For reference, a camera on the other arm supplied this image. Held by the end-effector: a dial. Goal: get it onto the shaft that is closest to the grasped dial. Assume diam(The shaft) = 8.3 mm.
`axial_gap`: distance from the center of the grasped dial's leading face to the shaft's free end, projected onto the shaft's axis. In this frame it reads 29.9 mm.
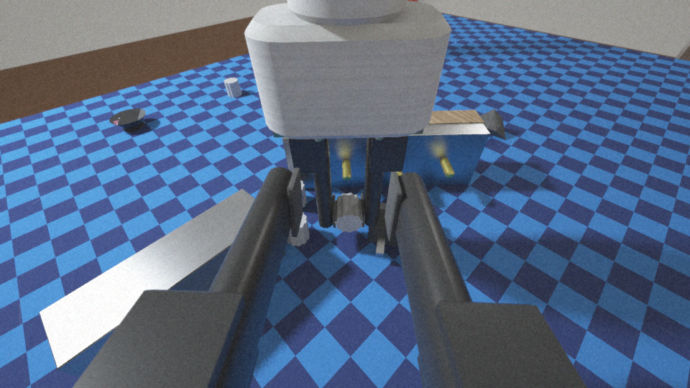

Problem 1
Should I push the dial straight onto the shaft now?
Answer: Yes. It's lined up and straight, so guide it straight on.
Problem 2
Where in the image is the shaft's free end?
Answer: (347, 178)
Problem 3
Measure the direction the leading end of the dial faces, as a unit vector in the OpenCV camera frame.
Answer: [-0.02, -0.70, 0.71]
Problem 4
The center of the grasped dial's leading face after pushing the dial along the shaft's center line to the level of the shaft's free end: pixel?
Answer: (347, 178)
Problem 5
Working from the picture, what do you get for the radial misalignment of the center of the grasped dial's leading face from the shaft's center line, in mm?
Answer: 0.0 mm
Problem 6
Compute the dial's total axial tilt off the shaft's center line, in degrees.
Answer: 0 deg
